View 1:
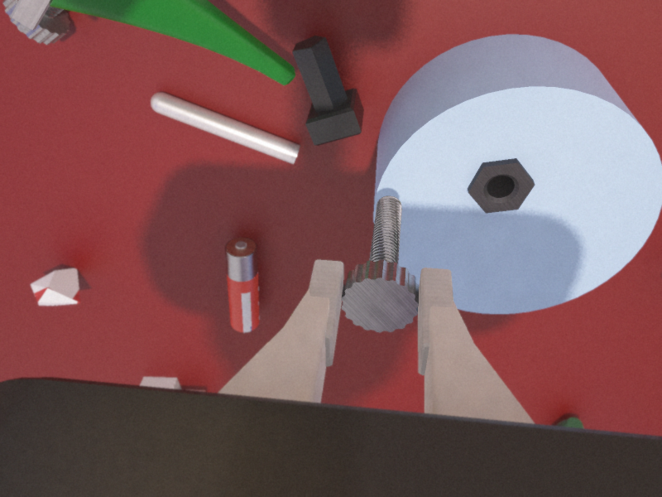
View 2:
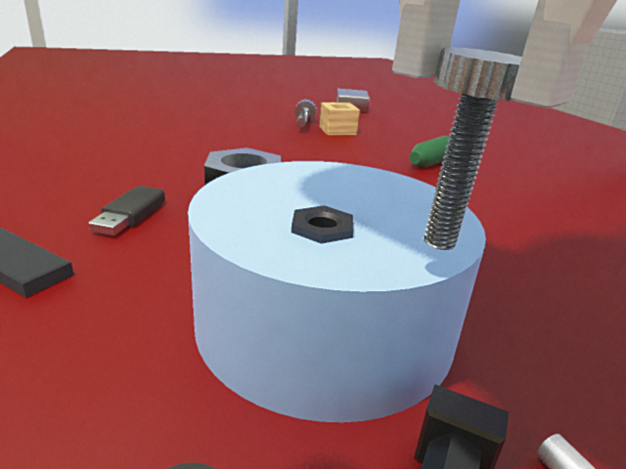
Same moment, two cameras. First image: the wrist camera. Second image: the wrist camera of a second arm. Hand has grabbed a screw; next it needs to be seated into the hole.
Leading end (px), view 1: [389, 205]
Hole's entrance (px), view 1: [501, 188]
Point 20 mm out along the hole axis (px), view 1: [511, 229]
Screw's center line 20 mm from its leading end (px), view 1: [385, 247]
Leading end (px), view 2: [438, 242]
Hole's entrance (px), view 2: [323, 219]
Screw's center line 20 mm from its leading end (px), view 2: [460, 164]
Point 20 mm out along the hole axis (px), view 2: [329, 151]
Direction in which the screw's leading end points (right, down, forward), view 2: [-0.11, 0.87, 0.48]
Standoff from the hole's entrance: 6 mm
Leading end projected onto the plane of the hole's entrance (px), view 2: [434, 263]
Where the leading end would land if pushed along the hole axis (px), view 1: [389, 194]
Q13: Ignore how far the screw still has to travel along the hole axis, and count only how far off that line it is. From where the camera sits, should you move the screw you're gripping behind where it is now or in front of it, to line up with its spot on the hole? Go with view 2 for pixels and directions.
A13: Behind
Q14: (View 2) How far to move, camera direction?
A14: 15 mm away from the camera.
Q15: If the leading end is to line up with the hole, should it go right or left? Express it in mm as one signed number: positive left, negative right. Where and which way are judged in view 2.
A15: +30
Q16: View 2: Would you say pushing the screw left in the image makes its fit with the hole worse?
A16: No
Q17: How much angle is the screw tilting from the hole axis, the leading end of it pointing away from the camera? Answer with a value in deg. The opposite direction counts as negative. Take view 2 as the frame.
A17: +1.1
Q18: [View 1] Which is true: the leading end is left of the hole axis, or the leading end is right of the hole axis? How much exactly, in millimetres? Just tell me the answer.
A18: 34 mm left
